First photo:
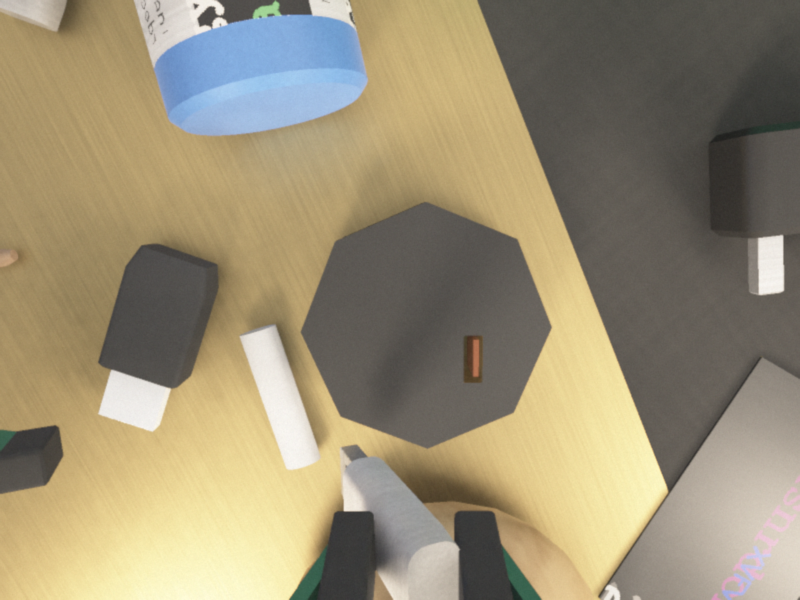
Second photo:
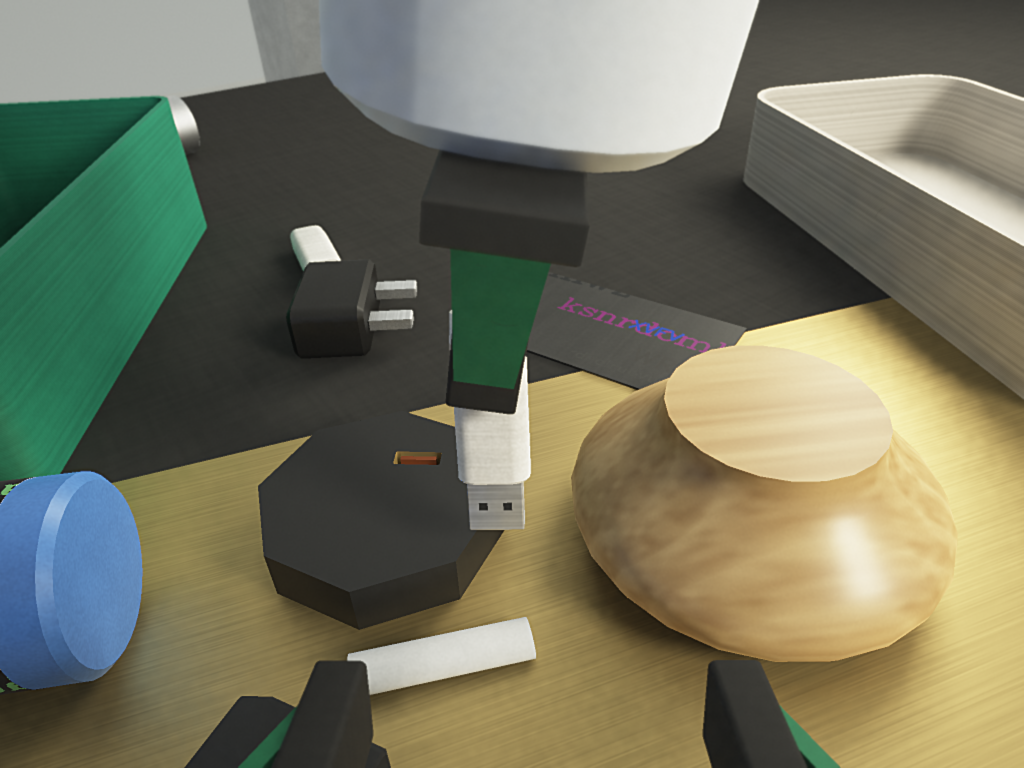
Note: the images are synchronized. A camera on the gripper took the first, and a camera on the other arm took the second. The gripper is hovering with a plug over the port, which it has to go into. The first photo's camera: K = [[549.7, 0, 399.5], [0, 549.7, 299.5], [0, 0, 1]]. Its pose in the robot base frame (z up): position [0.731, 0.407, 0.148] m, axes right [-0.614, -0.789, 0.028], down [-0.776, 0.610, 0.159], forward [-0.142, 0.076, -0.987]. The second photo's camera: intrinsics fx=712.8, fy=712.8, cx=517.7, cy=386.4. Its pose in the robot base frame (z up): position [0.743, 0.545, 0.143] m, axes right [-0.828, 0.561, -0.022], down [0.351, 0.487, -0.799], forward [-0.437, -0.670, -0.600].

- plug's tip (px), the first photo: (349, 468)
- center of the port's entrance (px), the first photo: (473, 359)
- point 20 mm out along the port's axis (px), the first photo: (487, 383)
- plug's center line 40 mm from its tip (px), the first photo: (414, 557)
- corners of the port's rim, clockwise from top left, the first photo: (463, 335), (483, 335), (482, 382), (463, 383)
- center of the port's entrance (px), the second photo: (417, 458)
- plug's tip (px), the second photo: (497, 525)
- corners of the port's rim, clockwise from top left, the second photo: (396, 451), (442, 452), (439, 464), (392, 464)
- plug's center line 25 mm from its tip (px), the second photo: (491, 418)
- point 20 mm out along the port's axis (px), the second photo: (409, 398)
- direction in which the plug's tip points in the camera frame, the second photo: [0.04, 0.96, 0.29]
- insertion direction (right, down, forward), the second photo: [0.02, 0.80, 0.60]
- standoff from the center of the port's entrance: 9.3 mm
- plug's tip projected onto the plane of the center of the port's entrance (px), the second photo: (499, 553)
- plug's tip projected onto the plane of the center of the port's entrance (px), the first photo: (351, 452)
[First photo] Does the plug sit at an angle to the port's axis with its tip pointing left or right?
left
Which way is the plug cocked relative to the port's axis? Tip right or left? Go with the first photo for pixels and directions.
left
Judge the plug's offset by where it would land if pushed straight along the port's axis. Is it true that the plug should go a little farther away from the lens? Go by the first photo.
No
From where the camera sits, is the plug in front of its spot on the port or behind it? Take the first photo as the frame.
behind
